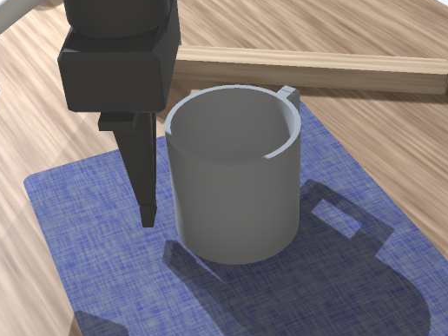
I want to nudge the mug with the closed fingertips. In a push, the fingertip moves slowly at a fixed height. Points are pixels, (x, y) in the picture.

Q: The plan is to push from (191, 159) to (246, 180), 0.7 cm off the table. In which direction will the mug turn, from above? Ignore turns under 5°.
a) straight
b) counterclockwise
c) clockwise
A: c
